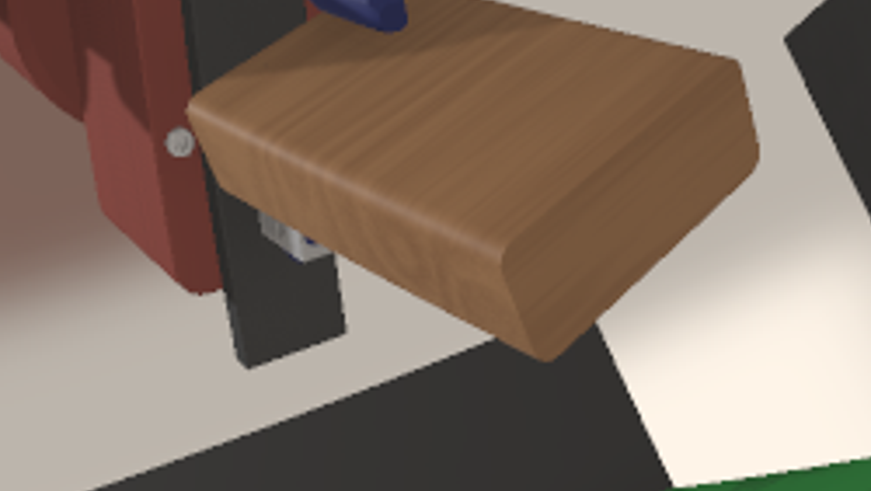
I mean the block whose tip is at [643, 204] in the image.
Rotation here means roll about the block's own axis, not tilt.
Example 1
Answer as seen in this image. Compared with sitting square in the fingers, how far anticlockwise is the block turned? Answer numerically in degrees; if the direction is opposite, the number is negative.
18
